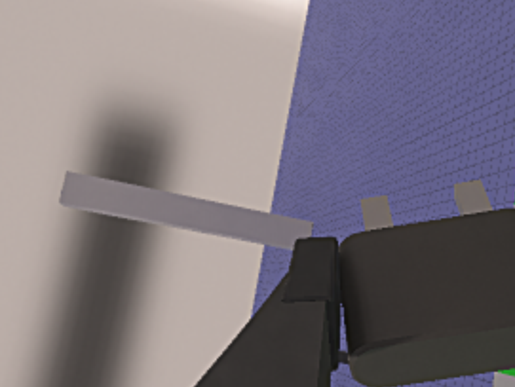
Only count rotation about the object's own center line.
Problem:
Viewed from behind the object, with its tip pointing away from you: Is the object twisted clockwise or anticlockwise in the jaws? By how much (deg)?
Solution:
4 degrees anticlockwise
